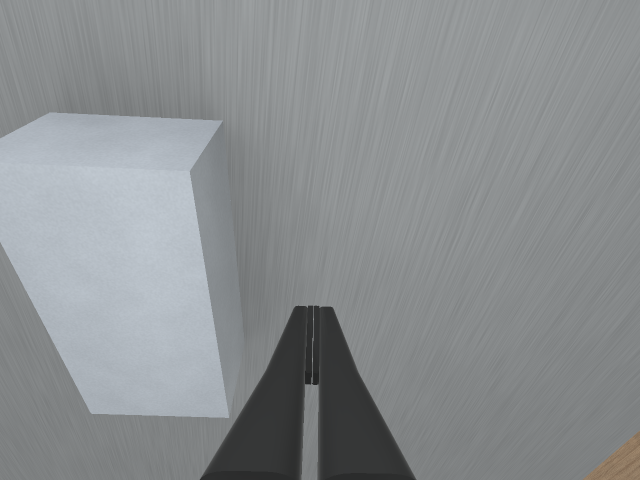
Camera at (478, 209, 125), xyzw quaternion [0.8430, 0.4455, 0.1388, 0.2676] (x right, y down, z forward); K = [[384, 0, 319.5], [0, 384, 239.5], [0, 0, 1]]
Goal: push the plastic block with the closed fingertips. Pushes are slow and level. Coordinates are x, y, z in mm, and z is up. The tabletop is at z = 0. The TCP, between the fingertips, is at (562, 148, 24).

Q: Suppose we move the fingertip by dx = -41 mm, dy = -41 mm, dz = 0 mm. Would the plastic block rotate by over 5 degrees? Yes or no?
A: No
